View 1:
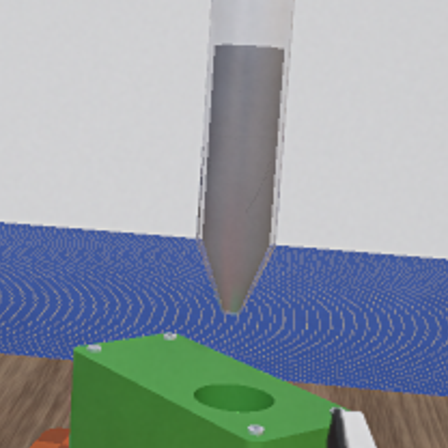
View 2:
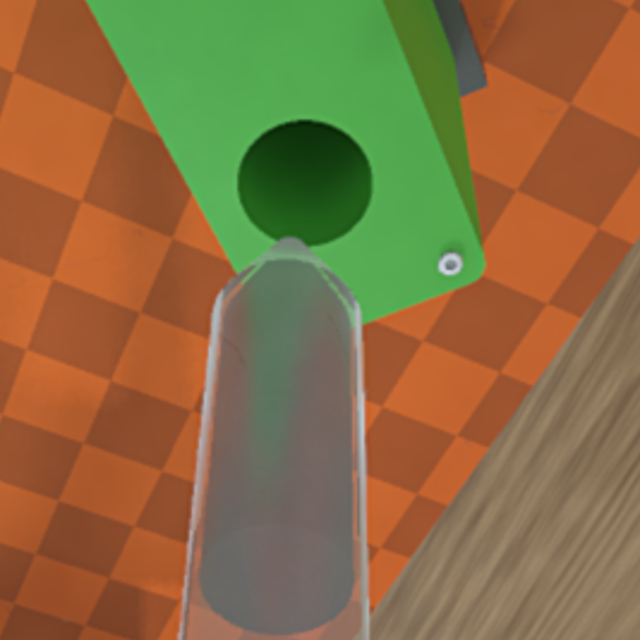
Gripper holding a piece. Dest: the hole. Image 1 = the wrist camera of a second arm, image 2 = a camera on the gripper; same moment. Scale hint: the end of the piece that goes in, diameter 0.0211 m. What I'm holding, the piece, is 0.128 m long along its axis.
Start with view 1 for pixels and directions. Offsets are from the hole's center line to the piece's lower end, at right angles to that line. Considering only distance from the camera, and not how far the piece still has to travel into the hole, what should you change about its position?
Move it closer to the camera
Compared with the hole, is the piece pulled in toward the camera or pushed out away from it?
Pushed out
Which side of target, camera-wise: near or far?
Far.
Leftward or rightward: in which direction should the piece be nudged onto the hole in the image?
Rightward
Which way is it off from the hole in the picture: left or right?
Left
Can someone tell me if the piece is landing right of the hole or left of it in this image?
It's landing left of it.
